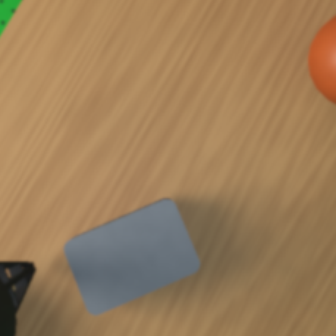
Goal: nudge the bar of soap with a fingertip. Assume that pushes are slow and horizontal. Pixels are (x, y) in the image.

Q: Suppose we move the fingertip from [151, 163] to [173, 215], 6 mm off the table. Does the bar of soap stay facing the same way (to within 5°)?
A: No.
